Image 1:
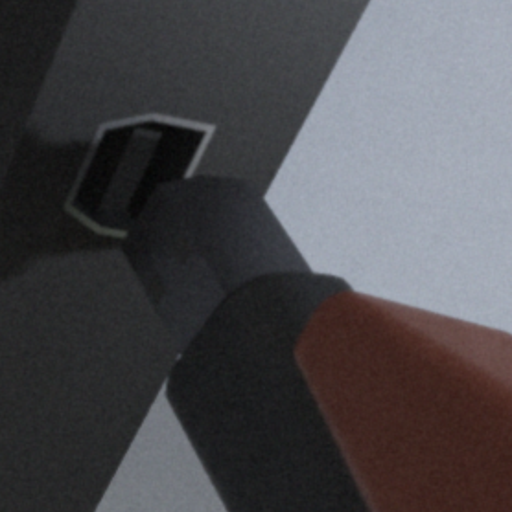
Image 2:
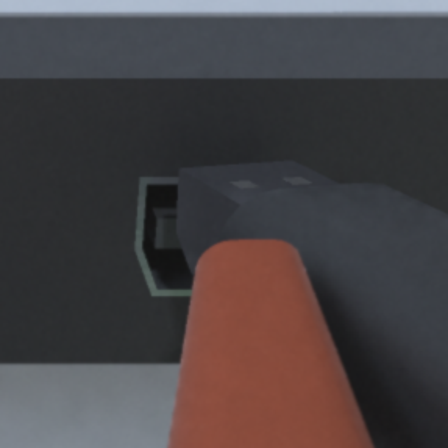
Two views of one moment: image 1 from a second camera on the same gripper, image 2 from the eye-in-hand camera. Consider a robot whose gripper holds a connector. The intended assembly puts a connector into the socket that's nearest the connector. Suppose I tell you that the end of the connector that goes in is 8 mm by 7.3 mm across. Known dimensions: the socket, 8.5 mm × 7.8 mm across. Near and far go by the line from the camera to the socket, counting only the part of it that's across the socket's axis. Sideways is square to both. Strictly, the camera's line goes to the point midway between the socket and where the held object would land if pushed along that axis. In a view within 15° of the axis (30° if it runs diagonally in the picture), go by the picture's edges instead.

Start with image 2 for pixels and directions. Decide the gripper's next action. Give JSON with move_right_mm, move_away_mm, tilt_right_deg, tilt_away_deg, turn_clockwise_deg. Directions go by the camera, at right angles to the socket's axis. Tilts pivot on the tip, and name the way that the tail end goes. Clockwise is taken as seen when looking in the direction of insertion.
{"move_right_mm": -2.3, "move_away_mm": 1.7, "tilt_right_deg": -12, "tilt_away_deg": -2, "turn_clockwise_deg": 1}
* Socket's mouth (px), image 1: (134, 176)
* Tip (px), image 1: (179, 217)
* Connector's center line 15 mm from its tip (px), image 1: (273, 372)
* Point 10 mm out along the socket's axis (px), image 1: (195, 248)
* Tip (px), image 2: (231, 216)
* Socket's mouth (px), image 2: (203, 237)
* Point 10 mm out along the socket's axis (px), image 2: (233, 291)
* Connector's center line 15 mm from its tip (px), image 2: (334, 280)
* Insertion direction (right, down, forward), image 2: [0.00, -0.40, 0.92]
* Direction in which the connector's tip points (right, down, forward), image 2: [-0.19, -0.32, 0.93]
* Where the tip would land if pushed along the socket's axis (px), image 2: (221, 200)
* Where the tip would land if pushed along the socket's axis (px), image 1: (159, 194)

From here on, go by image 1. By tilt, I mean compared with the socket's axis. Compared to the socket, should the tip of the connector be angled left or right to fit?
Left.

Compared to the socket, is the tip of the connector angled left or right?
Right.

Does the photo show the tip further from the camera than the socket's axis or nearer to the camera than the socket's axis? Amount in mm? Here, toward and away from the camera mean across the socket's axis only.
3 mm further

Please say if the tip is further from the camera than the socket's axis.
Yes

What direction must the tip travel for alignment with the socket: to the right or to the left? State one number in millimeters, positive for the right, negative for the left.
0

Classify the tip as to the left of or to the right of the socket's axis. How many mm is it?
0 mm
